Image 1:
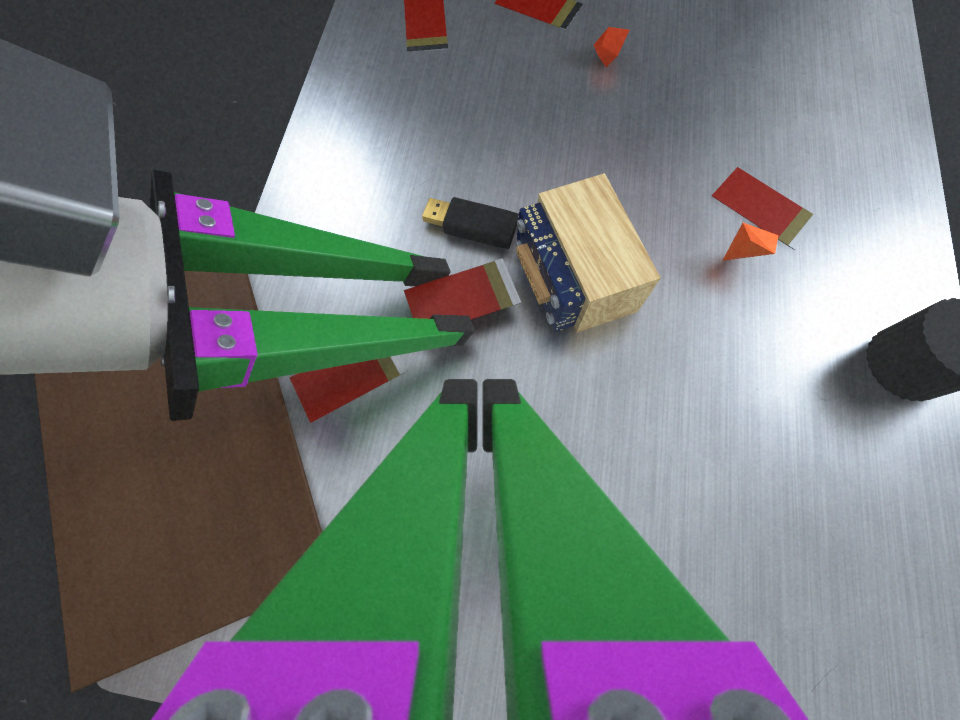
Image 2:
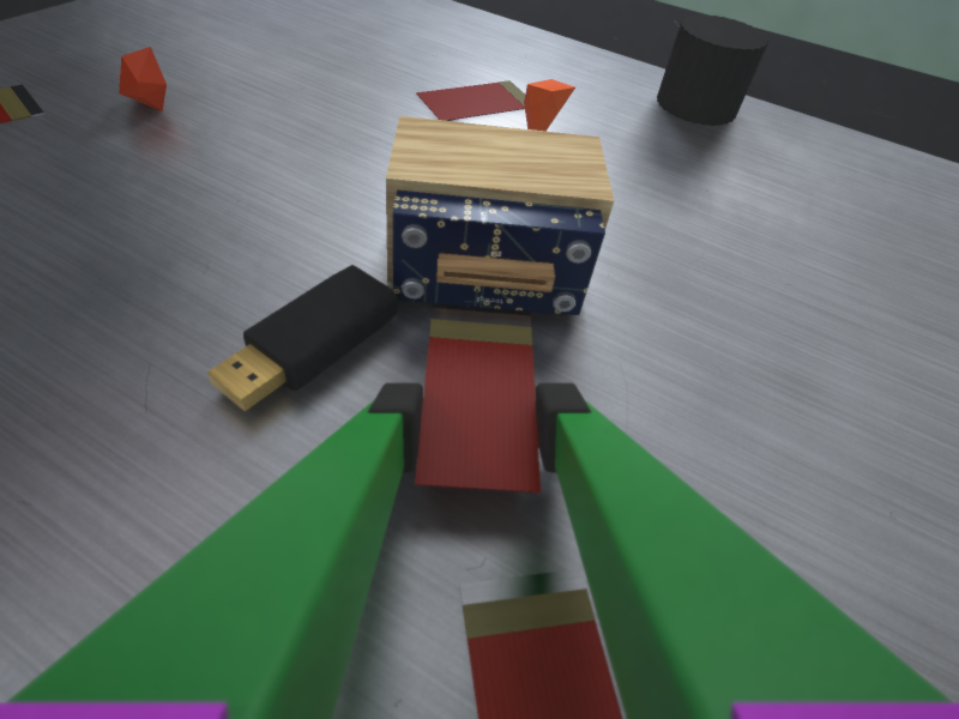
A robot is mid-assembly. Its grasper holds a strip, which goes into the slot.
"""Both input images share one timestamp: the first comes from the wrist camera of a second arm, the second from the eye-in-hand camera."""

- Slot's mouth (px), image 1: (527, 275)
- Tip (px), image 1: (511, 280)
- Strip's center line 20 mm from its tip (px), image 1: (471, 293)
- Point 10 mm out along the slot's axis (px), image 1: (507, 281)
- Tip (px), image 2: (481, 312)
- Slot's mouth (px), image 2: (495, 279)
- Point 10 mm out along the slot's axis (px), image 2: (495, 306)
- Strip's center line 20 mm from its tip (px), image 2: (480, 373)
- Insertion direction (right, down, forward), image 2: [0.02, -0.75, 0.66]
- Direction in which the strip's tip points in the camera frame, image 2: [0.02, -0.75, 0.66]
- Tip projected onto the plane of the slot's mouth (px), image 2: (481, 295)
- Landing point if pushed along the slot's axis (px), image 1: (524, 276)
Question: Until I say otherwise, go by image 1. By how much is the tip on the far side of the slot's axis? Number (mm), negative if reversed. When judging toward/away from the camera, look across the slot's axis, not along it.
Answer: +6
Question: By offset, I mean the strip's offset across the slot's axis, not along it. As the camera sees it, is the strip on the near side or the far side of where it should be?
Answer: the far side
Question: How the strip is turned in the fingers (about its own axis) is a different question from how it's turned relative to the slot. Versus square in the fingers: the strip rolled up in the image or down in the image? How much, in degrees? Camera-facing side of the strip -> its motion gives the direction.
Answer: 6 degrees down
